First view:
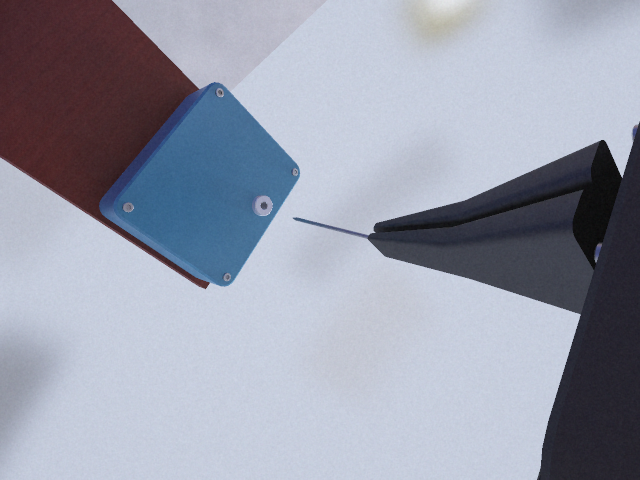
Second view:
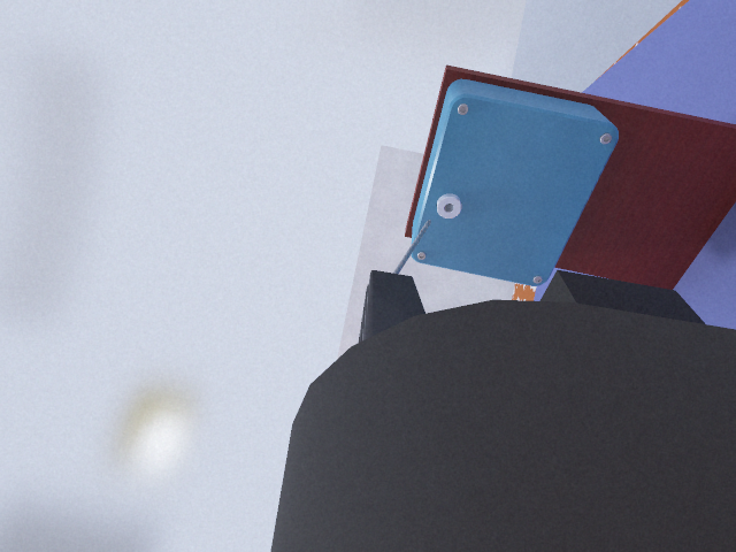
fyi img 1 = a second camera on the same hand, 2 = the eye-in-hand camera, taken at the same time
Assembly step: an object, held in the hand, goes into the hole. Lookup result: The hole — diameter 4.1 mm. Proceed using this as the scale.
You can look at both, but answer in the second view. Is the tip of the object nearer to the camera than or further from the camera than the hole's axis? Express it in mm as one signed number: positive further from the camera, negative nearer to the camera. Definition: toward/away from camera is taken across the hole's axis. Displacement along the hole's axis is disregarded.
-3
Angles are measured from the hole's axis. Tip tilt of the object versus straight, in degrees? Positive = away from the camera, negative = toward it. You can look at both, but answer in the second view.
+5°
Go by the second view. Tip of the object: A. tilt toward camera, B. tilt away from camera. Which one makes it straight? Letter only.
A
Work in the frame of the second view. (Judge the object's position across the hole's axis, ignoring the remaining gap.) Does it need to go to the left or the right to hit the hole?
right
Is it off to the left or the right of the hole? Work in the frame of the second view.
left
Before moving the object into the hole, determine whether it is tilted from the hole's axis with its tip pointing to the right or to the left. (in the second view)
Right
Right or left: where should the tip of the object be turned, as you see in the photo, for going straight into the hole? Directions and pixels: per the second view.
left
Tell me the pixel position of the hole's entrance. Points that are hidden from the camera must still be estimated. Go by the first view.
[264, 205]
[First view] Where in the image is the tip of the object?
[292, 217]
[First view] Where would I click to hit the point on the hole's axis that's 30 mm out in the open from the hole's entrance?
[299, 205]
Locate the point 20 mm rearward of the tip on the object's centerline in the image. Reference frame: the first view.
[323, 225]
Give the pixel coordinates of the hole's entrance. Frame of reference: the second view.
[449, 208]
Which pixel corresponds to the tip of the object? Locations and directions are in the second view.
[430, 219]
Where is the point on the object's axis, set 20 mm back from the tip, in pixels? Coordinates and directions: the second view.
[416, 241]
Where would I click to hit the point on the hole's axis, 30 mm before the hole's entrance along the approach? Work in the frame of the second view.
[451, 243]
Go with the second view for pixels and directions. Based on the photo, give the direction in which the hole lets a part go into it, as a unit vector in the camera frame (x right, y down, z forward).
[0.12, -0.57, 0.81]
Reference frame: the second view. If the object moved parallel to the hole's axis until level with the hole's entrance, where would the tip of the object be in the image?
[430, 201]
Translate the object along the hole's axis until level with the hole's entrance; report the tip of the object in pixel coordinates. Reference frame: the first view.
[274, 217]
